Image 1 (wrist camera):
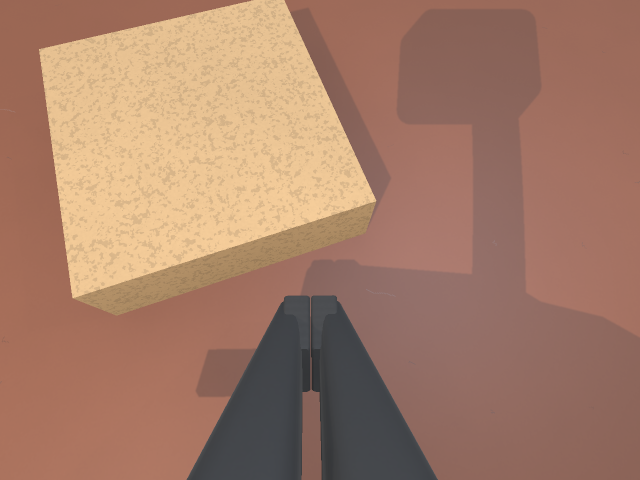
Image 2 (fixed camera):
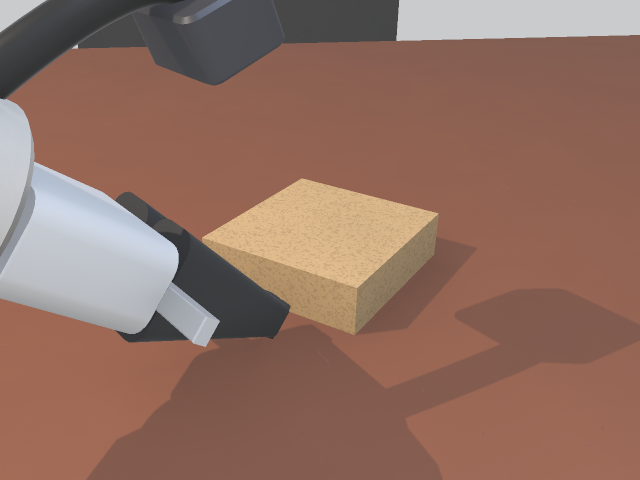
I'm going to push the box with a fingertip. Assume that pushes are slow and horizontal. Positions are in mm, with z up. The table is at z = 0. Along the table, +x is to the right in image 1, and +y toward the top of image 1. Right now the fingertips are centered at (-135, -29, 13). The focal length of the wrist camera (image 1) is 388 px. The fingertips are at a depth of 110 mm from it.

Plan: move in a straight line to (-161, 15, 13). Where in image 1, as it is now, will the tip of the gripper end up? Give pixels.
(230, 179)

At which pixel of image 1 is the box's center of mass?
(205, 142)

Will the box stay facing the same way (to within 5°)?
Yes.
